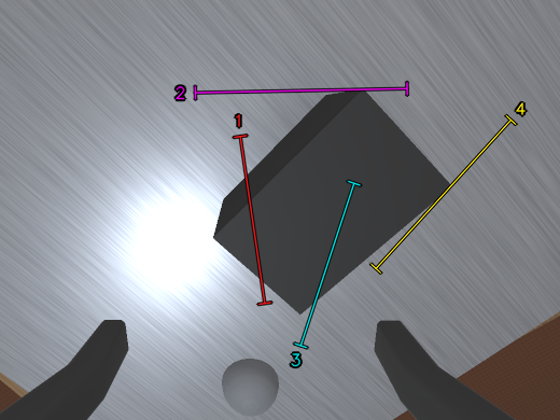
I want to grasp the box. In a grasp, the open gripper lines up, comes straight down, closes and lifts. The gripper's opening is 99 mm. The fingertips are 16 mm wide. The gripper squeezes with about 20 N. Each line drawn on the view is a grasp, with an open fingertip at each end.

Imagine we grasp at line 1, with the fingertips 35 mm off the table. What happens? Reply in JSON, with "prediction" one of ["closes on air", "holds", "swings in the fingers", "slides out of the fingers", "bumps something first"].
{"prediction": "slides out of the fingers"}
